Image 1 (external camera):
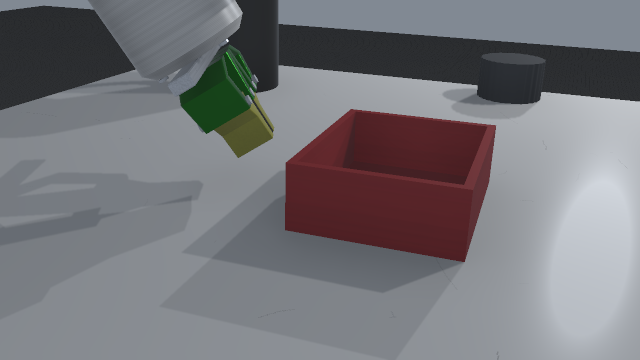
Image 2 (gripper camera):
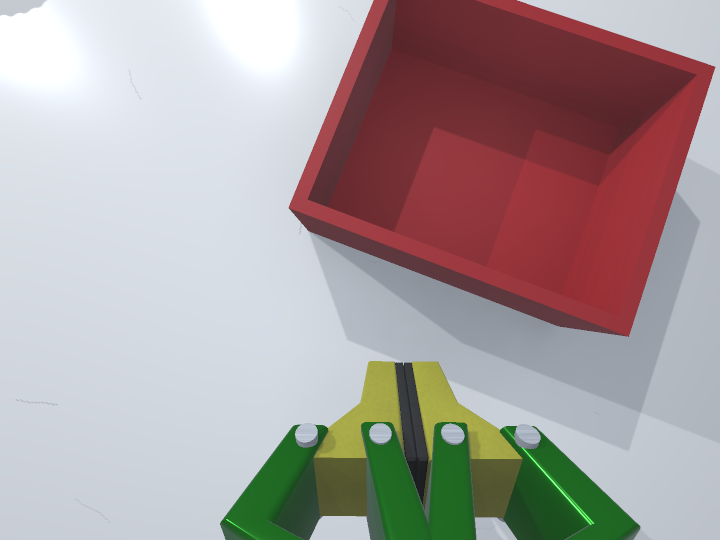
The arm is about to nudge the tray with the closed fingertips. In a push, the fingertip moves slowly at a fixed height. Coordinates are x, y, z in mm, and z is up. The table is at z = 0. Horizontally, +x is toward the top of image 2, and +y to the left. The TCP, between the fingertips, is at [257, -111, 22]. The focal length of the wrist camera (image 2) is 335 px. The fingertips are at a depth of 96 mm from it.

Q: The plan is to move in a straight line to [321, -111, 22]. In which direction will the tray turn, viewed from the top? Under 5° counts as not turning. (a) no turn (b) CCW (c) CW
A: c
